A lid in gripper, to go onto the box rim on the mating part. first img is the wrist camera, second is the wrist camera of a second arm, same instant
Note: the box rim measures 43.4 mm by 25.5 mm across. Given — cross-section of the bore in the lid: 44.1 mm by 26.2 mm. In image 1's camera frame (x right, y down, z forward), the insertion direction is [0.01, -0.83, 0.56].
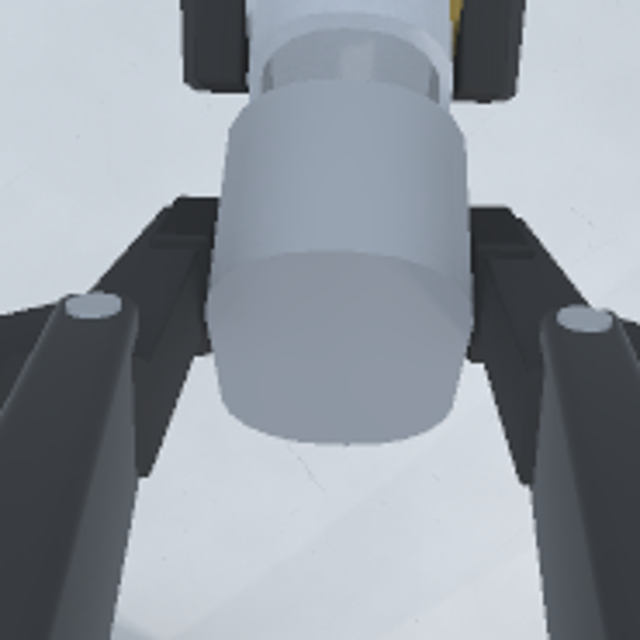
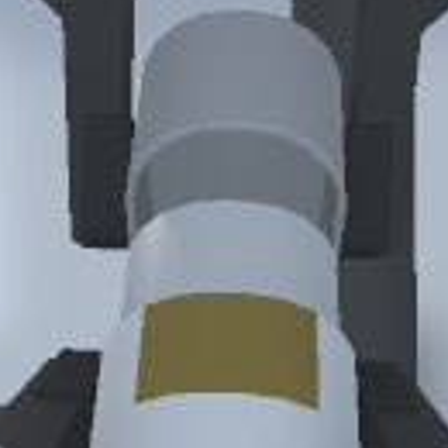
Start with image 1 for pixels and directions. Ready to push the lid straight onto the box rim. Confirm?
Yes. It's lined up and straight, so guide it straight on.
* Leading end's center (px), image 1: [345, 204]
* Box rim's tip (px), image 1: [348, 135]
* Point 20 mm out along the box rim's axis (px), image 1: [344, 261]
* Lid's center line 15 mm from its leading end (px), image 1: [341, 307]
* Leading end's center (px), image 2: [233, 260]
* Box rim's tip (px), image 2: [230, 324]
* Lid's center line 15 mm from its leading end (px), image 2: [237, 184]
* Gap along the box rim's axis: 1.1 cm
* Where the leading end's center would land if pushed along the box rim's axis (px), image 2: [231, 325]
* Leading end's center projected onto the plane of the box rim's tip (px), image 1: [347, 135]
